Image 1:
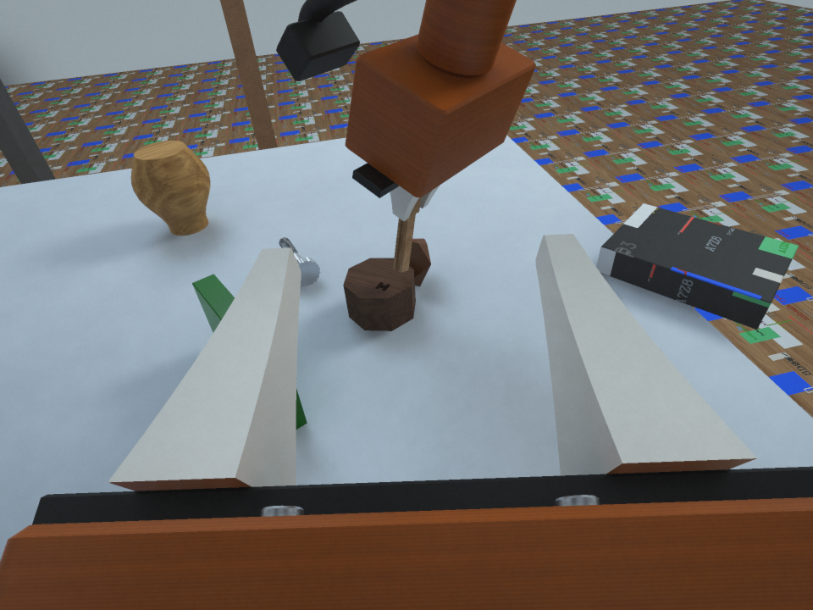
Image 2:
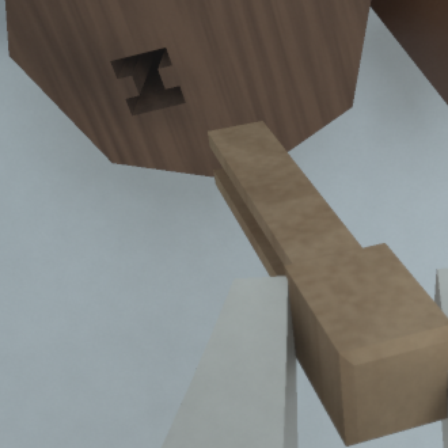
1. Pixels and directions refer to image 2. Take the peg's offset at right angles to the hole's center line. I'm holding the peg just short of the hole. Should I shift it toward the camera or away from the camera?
I should shift it toward the camera.
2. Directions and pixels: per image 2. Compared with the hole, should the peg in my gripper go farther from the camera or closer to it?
It should go closer to the camera.
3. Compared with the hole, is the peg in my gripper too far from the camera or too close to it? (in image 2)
It's too far from the camera.
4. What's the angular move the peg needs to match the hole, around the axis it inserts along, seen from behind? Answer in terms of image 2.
10 degrees counterclockwise
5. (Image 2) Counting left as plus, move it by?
15 mm
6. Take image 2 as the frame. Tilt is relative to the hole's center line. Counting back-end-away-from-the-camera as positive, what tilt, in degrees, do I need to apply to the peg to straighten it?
9 degrees
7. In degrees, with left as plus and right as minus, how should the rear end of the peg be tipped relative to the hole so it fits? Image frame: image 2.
+17°
